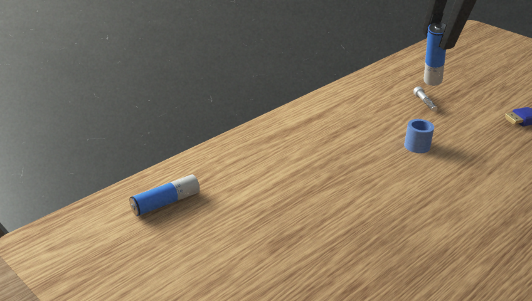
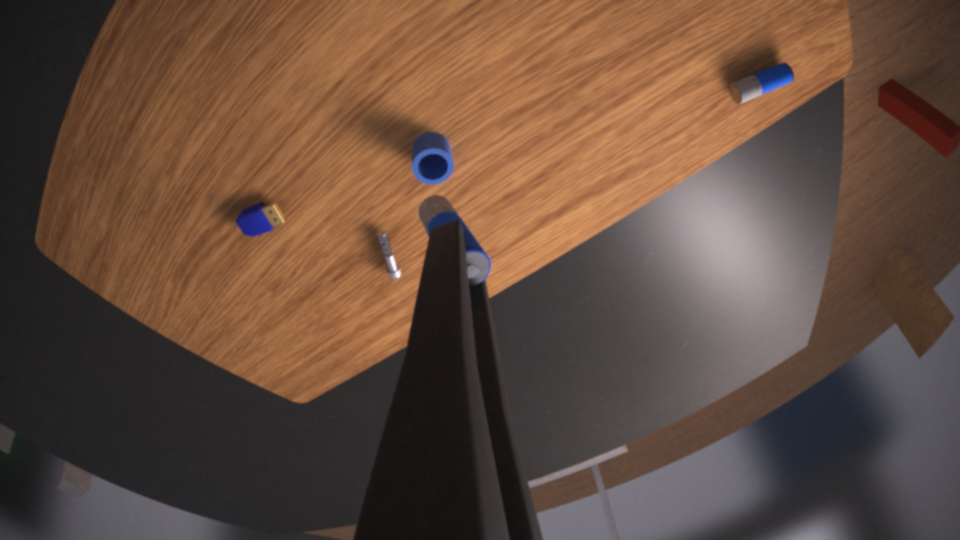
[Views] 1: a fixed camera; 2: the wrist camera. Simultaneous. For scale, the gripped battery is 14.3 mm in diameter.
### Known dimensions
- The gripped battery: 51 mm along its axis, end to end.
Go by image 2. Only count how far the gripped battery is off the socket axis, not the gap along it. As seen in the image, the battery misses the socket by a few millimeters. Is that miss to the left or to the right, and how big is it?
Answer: To the left, 1.2 mm

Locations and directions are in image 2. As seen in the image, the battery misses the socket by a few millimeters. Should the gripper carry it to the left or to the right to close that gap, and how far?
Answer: To the right, 1.2 mm

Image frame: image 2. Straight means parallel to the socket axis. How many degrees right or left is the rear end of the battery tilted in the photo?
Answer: 10° right.

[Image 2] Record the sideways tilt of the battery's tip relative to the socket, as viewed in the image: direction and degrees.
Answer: Left, 10°

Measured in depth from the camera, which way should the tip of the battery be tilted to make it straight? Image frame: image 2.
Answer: Toward the camera

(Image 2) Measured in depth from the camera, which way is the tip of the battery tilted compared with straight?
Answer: Away from the camera

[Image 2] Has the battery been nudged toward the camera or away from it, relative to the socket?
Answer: Toward it

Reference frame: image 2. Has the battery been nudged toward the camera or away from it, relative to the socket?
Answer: Toward it
